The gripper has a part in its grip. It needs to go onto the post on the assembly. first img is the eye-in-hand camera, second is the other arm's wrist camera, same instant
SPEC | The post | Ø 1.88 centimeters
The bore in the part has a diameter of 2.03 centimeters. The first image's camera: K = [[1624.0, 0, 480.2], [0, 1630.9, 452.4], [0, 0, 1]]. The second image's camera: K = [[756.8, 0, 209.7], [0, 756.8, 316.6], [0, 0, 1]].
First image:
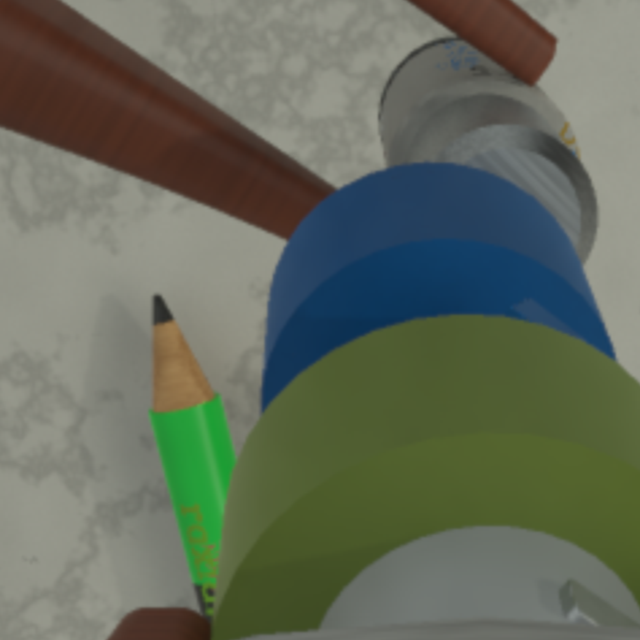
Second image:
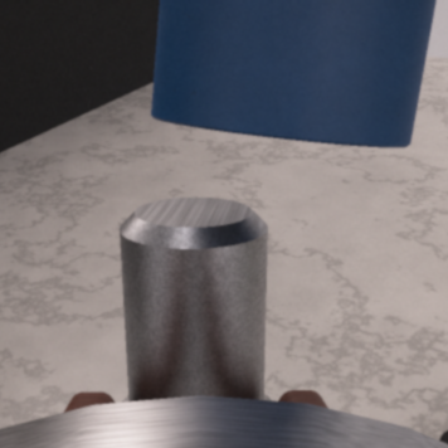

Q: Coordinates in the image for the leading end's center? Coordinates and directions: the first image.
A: (429, 316)

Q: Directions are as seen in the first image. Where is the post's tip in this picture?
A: (507, 223)

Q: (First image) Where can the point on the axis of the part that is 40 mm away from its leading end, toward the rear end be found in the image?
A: (460, 532)

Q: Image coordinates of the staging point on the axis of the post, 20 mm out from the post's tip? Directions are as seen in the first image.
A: (527, 268)

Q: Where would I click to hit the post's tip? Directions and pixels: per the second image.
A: (193, 211)

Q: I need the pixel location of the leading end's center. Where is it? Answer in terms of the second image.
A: (279, 131)

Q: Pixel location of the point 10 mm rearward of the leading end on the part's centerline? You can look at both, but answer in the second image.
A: (290, 40)

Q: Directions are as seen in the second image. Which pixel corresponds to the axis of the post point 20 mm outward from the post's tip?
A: (190, 42)

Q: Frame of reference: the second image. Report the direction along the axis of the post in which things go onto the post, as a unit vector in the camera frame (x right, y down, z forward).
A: [0.01, 0.92, 0.39]

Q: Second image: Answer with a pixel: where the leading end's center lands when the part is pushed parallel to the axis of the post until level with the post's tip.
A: (276, 216)

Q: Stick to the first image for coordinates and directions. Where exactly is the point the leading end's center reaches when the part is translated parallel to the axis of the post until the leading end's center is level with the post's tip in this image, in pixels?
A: (424, 290)

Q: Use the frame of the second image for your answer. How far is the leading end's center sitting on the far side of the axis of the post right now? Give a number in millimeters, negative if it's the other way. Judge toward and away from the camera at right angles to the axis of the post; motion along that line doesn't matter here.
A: -2.5

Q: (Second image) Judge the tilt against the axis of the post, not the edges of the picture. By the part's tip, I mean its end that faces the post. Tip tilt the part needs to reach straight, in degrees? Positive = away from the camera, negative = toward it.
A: +6°

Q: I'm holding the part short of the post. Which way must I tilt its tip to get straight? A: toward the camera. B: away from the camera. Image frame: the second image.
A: B

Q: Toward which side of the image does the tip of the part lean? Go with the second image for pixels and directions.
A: Left

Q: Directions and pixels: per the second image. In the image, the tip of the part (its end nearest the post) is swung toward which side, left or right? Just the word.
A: left

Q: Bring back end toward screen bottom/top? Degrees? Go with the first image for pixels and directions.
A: Toward screen top, 8°

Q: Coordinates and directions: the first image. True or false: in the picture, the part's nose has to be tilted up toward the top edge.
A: False
